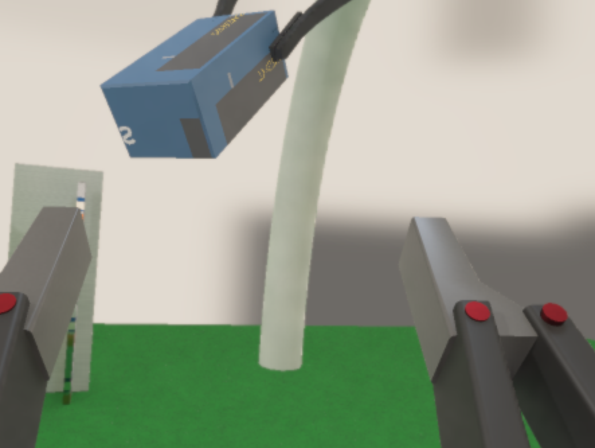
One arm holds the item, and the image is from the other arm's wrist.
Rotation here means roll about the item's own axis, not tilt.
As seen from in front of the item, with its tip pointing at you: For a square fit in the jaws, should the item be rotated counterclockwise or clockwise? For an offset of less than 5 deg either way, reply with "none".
none
